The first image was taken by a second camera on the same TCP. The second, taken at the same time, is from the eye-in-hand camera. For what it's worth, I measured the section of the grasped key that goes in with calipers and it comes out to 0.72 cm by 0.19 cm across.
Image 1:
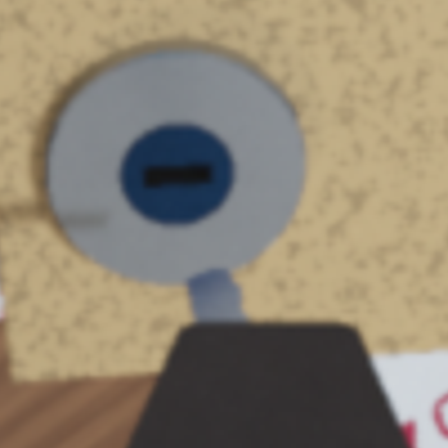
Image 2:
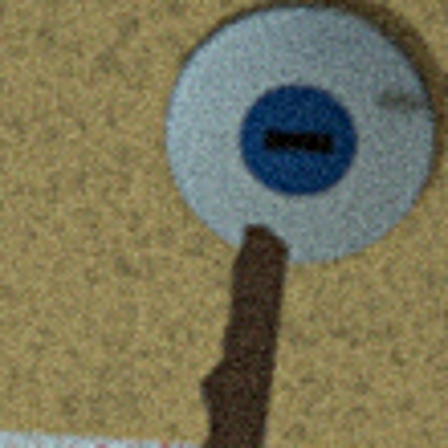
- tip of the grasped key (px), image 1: (218,277)
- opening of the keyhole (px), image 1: (177,175)
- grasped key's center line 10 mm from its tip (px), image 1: (227,308)
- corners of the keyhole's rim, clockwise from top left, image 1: (141,167), (212,162), (212,183), (142,187)
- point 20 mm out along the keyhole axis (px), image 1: (193,267)
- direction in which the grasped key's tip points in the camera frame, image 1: [-0.11, -0.39, 0.91]
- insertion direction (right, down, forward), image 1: [-0.12, -0.60, 0.79]
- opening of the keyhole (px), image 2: (297,141)
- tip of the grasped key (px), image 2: (255,231)
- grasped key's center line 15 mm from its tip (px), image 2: (240,336)
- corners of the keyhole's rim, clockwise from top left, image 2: (262,128), (334,131), (333,154), (261,151)
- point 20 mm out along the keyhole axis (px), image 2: (282,220)
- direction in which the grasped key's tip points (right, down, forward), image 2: [0.11, -0.77, 0.62]
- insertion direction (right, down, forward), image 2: [0.12, -0.60, 0.79]
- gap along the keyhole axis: 22.6 mm
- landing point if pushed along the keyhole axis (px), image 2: (275,141)
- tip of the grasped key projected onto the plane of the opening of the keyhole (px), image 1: (198,173)
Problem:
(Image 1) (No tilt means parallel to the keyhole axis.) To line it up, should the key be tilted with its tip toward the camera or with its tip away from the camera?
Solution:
Tilt it 14° with its tip toward the camera.
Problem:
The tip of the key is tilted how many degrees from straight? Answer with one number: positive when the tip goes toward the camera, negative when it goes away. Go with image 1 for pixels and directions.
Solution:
-14°
